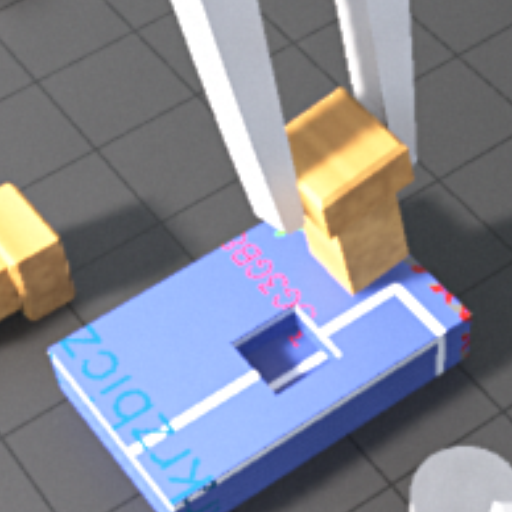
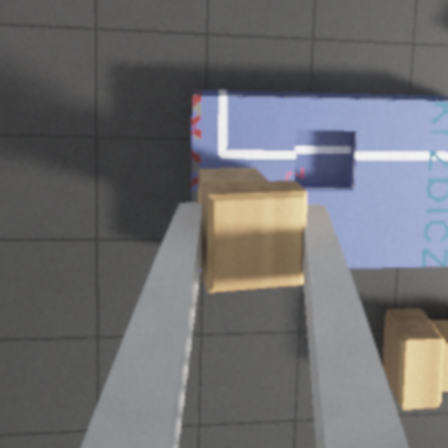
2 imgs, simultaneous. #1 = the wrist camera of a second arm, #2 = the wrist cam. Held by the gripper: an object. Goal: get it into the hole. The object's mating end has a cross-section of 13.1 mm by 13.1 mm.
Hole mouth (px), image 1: (285, 348)
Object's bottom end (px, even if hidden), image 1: (360, 255)
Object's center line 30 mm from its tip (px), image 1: (335, 160)
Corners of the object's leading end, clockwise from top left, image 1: (315, 254), (365, 218), (405, 256), (354, 294)
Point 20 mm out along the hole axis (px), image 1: (278, 281)
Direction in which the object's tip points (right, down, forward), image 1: [0.19, 0.49, 0.85]
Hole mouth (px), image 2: (325, 160)
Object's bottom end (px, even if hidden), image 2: (226, 195)
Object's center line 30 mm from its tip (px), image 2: (253, 234)
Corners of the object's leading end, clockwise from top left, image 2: (200, 170), (252, 169), (251, 219), (200, 221)
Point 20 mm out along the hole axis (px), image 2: (341, 179)
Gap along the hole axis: 1 mm
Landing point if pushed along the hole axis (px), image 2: (226, 194)
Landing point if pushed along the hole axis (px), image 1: (360, 259)
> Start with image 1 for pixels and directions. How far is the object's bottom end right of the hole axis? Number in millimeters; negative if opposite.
+15
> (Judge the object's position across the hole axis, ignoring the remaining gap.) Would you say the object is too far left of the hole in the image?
No
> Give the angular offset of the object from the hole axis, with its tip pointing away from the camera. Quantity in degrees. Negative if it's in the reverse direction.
+5
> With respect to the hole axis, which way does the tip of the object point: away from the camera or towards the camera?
Away
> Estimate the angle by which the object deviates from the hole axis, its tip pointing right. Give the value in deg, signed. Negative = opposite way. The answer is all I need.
+7
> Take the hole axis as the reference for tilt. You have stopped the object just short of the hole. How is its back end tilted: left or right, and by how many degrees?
Left, 7°
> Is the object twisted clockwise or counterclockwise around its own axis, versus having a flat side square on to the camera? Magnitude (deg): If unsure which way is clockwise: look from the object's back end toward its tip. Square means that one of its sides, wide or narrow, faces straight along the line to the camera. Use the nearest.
Counterclockwise, 26°
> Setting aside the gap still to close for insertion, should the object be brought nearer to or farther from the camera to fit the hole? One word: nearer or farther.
nearer
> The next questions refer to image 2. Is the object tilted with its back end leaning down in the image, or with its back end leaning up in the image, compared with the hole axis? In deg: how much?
0°
